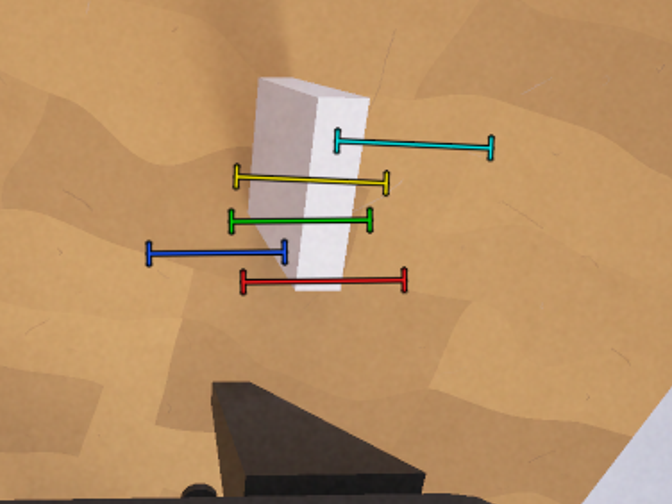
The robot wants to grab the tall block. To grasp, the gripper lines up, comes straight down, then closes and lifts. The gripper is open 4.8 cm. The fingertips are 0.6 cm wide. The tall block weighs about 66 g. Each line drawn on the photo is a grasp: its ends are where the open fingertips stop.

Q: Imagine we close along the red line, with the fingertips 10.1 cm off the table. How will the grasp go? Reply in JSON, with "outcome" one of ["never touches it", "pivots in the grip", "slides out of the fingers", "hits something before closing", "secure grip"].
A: {"outcome": "never touches it"}
